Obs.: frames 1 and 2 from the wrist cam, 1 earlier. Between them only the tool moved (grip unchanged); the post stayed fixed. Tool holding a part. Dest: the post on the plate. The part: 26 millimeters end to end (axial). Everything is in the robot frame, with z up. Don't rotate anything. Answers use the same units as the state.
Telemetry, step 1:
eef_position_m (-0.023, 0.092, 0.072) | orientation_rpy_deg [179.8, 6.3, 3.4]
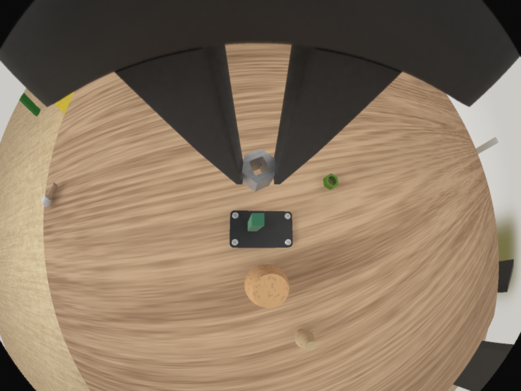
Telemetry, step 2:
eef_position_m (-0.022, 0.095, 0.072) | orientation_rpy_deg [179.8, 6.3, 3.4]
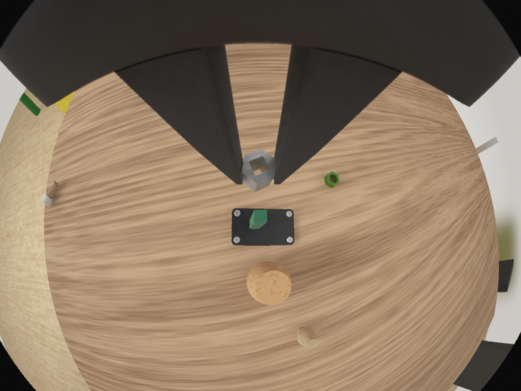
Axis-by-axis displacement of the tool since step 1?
(0.001, 0.003, 0.000)
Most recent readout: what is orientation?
[179.8, 6.3, 3.4]
